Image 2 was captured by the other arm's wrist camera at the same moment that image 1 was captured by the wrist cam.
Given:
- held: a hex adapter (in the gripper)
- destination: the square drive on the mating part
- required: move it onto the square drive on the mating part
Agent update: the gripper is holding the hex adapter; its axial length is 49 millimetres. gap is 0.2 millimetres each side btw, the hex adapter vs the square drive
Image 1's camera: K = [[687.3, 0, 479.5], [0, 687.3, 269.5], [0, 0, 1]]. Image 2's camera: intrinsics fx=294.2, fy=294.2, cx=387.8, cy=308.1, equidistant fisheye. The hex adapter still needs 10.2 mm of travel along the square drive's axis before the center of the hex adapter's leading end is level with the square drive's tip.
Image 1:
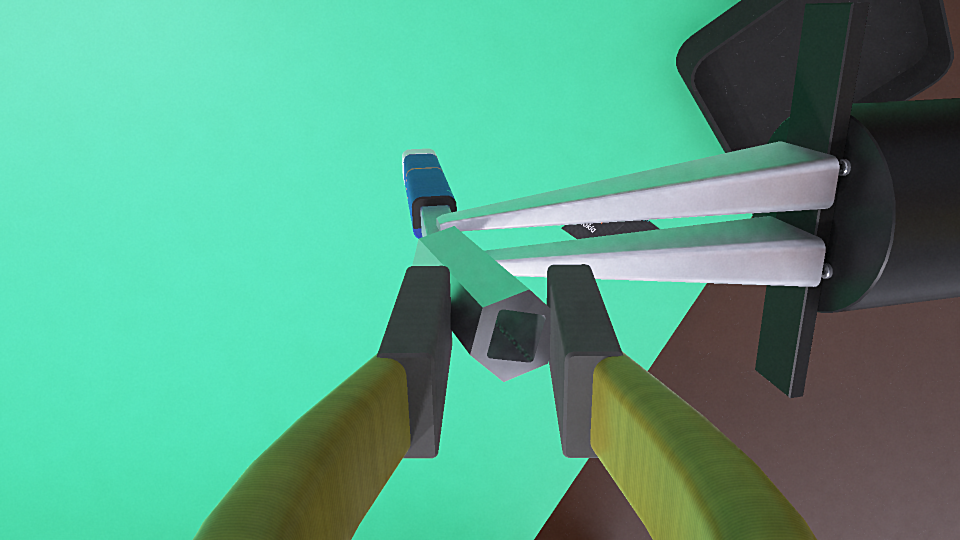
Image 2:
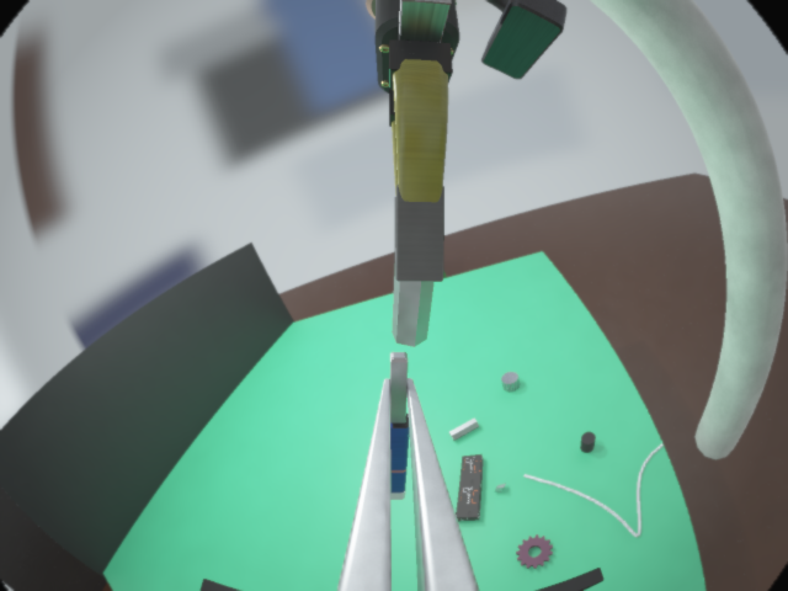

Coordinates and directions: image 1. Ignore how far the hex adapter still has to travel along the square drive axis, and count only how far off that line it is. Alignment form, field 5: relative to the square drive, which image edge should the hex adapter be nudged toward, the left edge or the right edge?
Right edge

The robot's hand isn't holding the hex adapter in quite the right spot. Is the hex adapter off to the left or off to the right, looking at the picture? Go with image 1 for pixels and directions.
It's off to the left.

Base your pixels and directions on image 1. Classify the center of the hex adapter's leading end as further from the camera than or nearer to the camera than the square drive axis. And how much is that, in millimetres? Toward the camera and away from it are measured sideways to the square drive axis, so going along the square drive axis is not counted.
nearer, 6 mm

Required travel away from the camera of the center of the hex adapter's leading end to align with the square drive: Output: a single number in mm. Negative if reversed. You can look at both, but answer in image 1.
6

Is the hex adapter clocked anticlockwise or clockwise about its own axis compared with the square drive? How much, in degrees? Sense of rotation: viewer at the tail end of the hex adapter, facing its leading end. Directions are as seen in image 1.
clockwise, 17 deg

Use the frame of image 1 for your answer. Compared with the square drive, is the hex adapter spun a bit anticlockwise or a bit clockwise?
clockwise

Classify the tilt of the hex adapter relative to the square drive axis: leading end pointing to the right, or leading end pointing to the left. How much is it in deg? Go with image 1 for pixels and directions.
left, 11 deg

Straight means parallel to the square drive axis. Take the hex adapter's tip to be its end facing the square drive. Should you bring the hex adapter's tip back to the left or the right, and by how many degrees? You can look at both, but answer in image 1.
The right, 11°
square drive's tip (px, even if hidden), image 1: (449, 266)
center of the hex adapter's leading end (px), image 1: (445, 261)
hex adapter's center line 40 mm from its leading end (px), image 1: (500, 319)
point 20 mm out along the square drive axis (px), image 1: (457, 295)
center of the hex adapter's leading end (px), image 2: (409, 336)
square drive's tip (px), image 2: (399, 354)
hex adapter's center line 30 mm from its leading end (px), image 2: (413, 285)
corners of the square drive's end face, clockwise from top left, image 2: (391, 351), (405, 351), (406, 358), (391, 358)
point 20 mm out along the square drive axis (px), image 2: (399, 320)
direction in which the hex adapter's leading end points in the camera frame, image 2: [-0.03, 0.85, 0.53]
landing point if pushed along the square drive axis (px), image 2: (408, 353)
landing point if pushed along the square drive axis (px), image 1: (441, 248)

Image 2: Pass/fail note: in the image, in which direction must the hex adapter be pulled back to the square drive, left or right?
Left

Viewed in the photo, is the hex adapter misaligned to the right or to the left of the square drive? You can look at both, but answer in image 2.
Right
